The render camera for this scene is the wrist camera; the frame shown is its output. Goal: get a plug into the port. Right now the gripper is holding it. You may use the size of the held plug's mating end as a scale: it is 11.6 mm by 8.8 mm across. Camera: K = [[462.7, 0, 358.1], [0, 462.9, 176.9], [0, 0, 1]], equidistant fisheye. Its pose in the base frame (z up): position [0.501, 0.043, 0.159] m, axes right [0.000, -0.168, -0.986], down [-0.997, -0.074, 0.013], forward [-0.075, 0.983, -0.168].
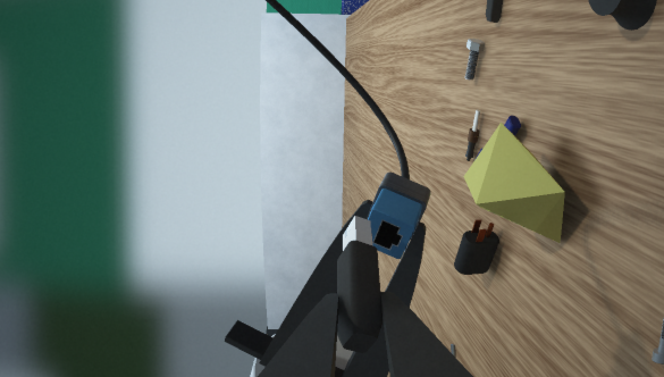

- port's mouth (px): (386, 235)
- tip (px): (356, 227)
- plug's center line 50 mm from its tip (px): (359, 331)
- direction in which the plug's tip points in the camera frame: [-0.02, -0.58, 0.81]
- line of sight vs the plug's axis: 41.7 deg
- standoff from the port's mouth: 3 mm
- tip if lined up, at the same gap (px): (384, 239)
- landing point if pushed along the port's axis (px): (358, 223)
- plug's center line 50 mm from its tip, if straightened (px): (308, 316)
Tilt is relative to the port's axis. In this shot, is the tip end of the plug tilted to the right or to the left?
It's tilted to the left.
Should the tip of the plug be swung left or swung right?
It should be swung right.
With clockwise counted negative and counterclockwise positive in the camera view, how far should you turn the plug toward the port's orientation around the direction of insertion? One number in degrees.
+9.6°
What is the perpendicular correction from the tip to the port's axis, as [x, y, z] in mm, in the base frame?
[-4.3, -3.6, -10.6]
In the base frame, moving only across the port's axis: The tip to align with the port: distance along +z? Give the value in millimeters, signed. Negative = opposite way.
-11
